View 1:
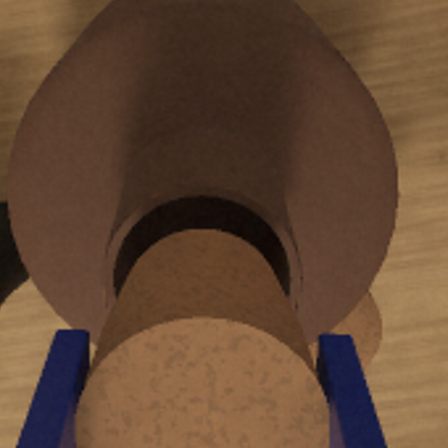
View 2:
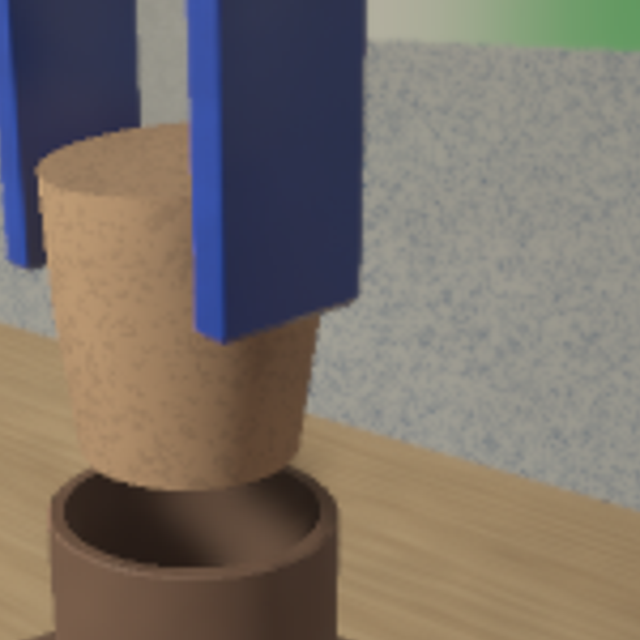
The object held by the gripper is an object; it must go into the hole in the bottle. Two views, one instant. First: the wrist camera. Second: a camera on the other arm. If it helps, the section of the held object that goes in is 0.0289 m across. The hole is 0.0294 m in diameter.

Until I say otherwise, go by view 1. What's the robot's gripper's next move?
It's lined up and straight, so push it straight in.
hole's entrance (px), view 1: (201, 280)
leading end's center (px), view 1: (201, 303)
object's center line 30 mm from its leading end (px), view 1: (202, 415)
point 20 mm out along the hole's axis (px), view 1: (201, 340)
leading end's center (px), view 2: (187, 442)
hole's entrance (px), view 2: (188, 506)
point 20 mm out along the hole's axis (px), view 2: (184, 353)
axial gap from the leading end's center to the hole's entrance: 8.6 mm
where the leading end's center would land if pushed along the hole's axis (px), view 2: (189, 506)
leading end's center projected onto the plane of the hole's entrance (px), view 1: (201, 279)
